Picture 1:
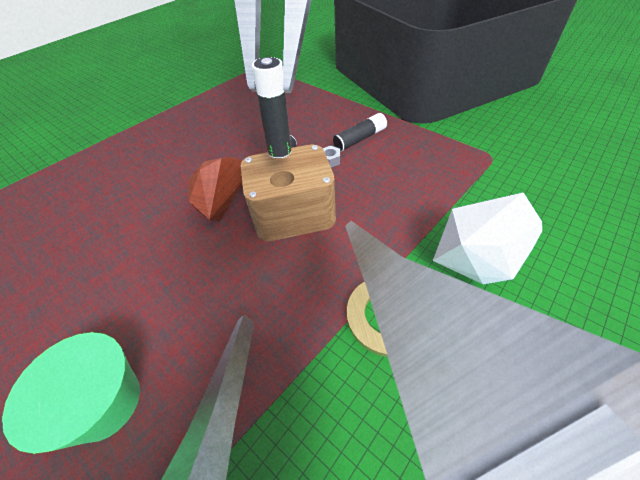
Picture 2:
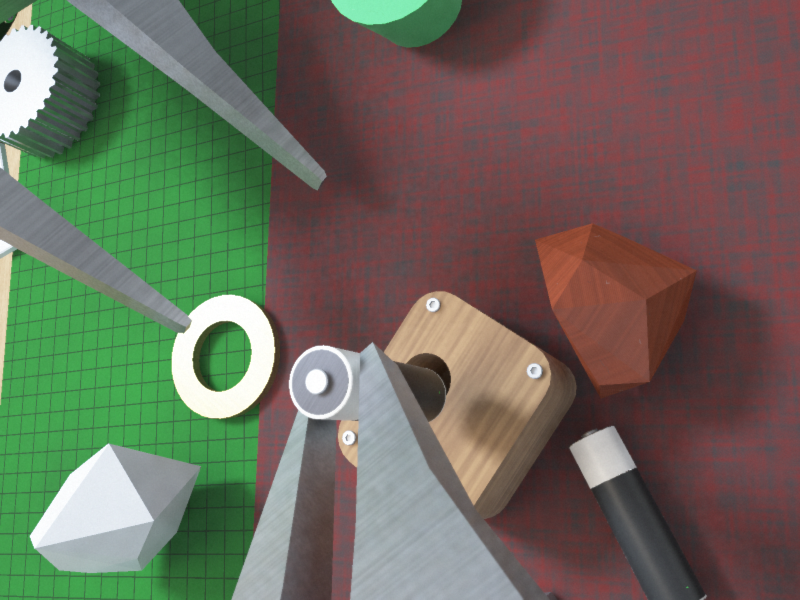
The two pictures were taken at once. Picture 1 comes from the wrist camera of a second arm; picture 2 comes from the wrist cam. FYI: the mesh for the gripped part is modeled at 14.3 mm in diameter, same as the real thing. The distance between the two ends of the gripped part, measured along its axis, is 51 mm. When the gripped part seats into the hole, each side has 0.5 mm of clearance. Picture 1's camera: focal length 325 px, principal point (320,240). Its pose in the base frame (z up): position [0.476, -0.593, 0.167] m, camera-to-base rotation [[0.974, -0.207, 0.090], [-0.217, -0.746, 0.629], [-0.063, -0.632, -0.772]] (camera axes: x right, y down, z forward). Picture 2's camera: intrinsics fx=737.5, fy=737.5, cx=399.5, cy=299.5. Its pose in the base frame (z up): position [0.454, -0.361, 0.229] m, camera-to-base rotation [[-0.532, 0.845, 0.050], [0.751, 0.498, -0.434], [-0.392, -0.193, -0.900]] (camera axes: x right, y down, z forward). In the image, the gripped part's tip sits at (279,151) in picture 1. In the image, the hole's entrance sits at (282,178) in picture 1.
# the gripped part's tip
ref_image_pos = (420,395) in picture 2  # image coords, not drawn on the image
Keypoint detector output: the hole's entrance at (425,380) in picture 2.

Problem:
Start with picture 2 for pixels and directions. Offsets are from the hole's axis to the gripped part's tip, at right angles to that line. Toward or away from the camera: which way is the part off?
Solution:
Toward the camera
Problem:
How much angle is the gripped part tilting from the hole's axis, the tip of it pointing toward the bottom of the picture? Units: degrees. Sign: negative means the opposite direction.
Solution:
-1.6
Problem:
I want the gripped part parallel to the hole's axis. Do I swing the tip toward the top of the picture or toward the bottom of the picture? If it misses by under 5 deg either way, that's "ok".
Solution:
ok
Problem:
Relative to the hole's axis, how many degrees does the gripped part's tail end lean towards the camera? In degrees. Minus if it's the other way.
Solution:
-1.4
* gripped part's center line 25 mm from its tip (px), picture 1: (273,112)
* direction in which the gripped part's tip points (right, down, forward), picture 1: [0.03, 0.63, 0.78]
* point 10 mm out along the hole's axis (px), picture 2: (411,376)
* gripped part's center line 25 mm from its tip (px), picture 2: (376,389)
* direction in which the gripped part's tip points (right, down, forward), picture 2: [0.42, 0.17, 0.89]
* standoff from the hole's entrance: 15.0 mm
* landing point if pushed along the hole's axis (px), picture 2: (440,399)
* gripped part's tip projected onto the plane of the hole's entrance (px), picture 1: (283,171)
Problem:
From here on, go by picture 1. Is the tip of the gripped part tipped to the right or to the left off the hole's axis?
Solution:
left
